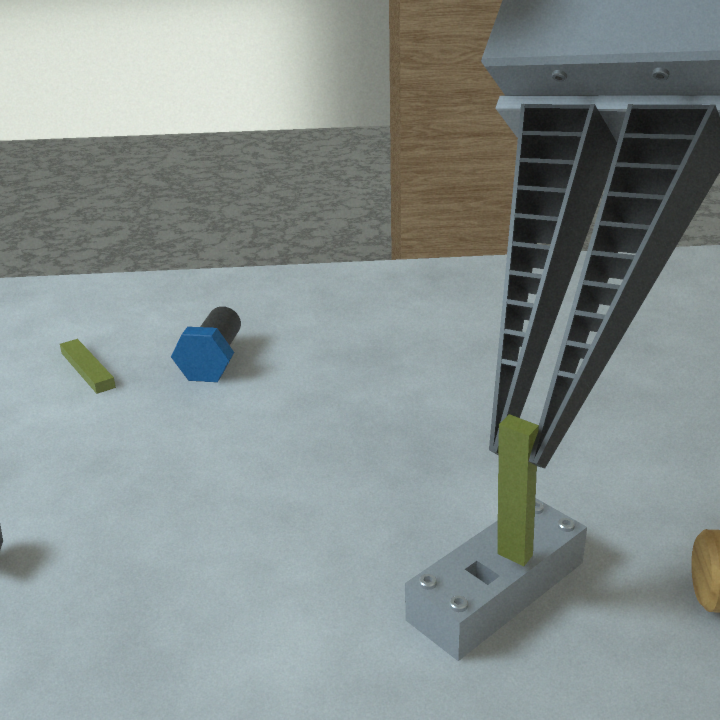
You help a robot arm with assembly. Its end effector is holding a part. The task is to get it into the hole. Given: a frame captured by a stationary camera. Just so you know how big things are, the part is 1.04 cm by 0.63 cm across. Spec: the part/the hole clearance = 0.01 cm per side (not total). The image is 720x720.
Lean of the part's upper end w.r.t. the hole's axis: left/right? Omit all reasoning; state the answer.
left
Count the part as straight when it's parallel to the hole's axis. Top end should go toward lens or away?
away
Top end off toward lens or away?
toward
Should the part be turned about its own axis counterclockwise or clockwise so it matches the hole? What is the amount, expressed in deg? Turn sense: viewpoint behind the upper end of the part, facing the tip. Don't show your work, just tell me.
clockwise, 10.0 degrees
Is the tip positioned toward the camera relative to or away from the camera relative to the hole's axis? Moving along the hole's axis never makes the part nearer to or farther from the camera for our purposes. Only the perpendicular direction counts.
away
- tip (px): (515, 554)
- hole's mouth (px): (482, 572)
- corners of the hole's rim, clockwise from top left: (464, 569), (476, 560), (500, 575), (487, 585)
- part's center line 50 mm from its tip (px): (518, 441)
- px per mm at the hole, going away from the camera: 2.0
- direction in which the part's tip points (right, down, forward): [0.08, 0.84, 0.54]
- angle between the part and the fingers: 48.2 degrees
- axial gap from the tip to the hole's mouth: 5.7 mm
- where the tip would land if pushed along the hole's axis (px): (514, 567)
